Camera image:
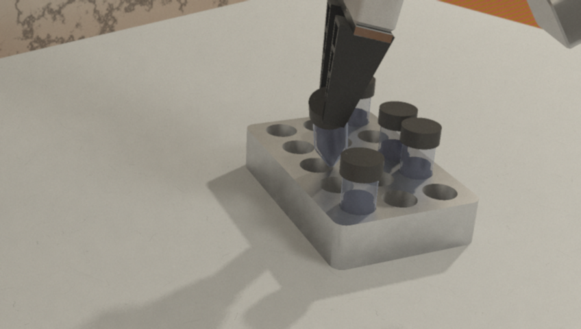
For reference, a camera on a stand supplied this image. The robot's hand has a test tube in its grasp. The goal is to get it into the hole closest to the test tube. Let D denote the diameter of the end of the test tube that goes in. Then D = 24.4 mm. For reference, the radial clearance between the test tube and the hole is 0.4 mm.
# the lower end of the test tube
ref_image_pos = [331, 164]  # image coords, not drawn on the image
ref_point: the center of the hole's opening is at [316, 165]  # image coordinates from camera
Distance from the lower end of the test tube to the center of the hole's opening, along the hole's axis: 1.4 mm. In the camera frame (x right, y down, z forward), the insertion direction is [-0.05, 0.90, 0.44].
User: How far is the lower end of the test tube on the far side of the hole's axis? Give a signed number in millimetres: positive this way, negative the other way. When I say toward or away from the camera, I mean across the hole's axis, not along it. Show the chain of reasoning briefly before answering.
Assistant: Bottom at [331, 164], hole at [316, 165]
Gap along the axis ≈ 1.4 mm
Pushed straight in, it lands at [331, 165]
Its miss has a component of 0.5 px to the far side
Scale that way ≈ 0.59 px/mm
Offset = 0.5 / 0.59 = 0.8 mm
Answer: 0.8
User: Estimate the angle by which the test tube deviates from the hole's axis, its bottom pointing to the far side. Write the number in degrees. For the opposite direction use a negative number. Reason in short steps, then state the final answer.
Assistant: If it were straight, the test tube would be seen about 64° from end-on
It's seen about 39° from end-on
Its upper end leans 64 - 39 = 25° to the near side, so its bottom points to the far side
Answer: 25
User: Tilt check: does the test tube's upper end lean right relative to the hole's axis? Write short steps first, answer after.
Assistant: Bottom at [331, 164]
30 mm back along its center line: [330, 137]
If it were straight, that would be at [334, 127]
The difference has a component of 2.9 px left
At about 1.38 px/mm, that's 2.9 / 1.38 = 2.1 mm
Its upper end leans asin(2.1 / 30) = 4° that way, so its bottom points right
Answer: No
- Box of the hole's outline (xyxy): [299, 157, 333, 172]
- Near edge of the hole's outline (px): [315, 172]
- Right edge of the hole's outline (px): [333, 166]
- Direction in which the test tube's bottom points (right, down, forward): [0.05, 0.64, 0.77]
